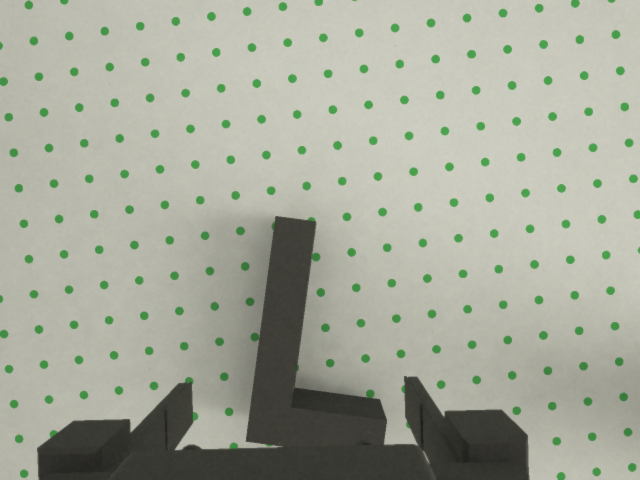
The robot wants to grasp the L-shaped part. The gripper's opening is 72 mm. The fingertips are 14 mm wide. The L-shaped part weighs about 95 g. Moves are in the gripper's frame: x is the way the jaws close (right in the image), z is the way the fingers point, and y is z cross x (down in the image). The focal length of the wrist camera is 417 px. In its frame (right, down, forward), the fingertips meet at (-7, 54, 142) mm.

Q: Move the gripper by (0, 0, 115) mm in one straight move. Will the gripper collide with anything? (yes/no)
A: yes

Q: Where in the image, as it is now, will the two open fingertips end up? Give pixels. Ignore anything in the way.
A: (251, 326) and (367, 323)

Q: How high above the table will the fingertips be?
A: -8 mm
